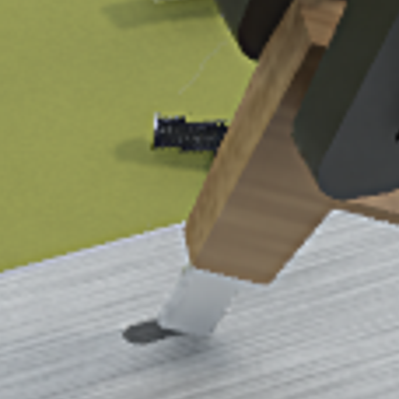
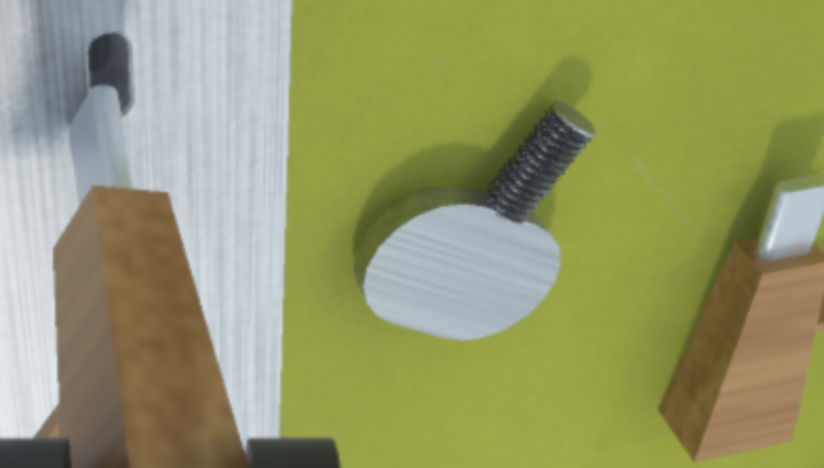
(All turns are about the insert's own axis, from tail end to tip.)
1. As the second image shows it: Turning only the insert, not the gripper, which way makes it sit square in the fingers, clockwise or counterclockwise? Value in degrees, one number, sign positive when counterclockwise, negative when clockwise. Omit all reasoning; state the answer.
+22
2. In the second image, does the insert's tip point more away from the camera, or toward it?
Away
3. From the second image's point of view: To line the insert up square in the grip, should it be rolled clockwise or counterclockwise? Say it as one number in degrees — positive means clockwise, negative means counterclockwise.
-22
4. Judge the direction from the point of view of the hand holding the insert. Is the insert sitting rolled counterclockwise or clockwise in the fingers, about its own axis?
Clockwise
